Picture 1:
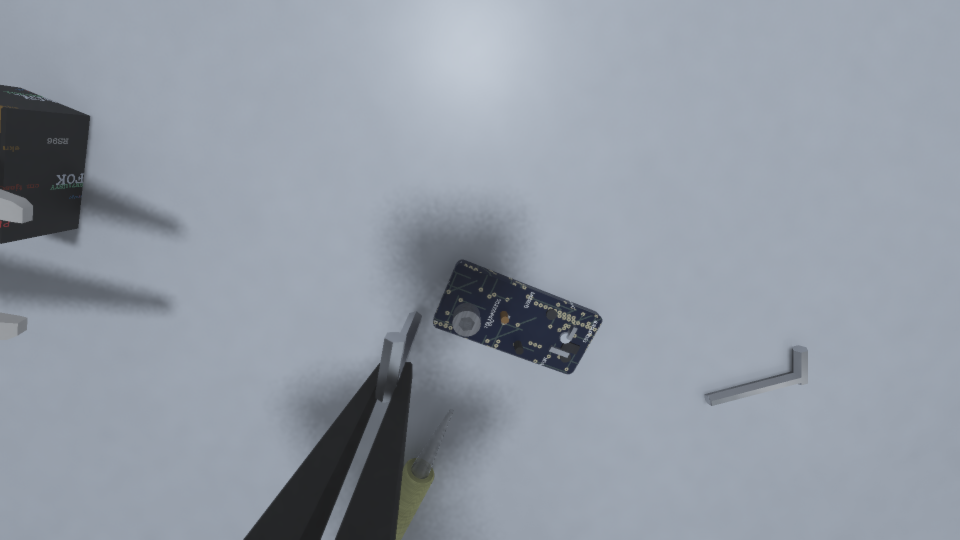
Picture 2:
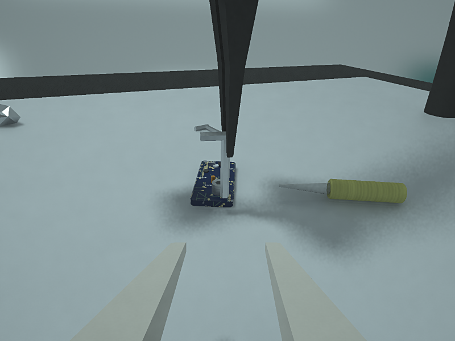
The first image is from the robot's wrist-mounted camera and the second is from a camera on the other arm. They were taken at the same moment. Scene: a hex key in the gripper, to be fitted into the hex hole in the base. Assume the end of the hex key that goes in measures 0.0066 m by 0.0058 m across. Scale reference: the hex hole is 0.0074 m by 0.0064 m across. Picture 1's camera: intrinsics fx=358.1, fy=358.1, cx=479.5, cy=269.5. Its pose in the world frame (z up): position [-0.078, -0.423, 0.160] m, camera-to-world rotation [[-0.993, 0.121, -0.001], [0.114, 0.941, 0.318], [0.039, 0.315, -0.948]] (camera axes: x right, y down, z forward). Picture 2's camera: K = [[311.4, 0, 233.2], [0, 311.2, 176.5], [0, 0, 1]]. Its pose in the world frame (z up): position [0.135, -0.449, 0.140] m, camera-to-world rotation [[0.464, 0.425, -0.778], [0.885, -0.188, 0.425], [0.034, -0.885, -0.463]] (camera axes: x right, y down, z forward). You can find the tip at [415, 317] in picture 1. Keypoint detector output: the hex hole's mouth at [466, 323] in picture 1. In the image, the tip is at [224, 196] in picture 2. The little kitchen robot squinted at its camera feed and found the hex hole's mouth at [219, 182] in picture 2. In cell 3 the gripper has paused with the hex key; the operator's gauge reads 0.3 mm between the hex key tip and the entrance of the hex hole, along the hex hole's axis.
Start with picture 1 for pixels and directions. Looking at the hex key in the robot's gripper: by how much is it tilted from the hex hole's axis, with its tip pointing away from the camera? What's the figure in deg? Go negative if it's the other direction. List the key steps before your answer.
If it were straight, the hex key would be seen about 27° from end-on
It's seen about 27° from end-on
Its rear end leans 27 - 27 = 0°
Final answer: 0
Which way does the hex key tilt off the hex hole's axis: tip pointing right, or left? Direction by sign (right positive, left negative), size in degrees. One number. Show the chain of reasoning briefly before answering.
Tip at [415, 317]
50 mm back along its center line: [386, 387]
If it were straight, that would be at [393, 389]
The difference has a component of 7.4 px left
At about 3.32 px/mm, that's 7.4 / 3.32 = 2.2 mm
Its rear end leans asin(2.2 / 50) = 3° that way, so its tip points right
Final answer: 3
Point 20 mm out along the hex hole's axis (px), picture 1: [466, 347]
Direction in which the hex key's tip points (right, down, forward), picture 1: [0.00, -0.30, 0.95]
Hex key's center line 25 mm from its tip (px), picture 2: [225, 167]
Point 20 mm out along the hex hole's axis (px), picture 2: [219, 160]
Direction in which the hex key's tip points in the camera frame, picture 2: [-0.03, 0.86, 0.50]
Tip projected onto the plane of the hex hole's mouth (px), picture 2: [224, 196]
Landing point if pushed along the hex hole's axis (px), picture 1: [415, 317]
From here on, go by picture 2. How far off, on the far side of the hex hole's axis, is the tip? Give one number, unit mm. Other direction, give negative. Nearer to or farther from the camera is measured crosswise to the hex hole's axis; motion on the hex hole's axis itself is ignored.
-22.4
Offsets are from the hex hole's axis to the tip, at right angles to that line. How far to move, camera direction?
22.4 mm away from the camera.
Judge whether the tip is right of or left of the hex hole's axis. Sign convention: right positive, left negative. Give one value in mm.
4.1
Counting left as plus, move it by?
4.1 mm
